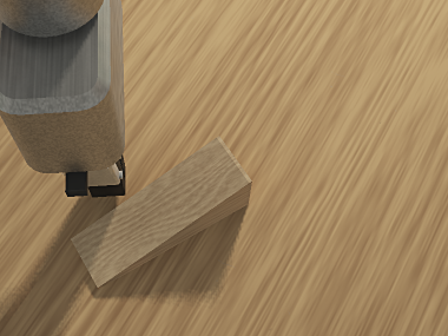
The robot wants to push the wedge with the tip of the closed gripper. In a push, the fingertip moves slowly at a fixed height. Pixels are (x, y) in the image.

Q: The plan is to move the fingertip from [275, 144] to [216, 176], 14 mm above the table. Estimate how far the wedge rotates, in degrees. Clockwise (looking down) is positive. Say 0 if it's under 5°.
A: 0
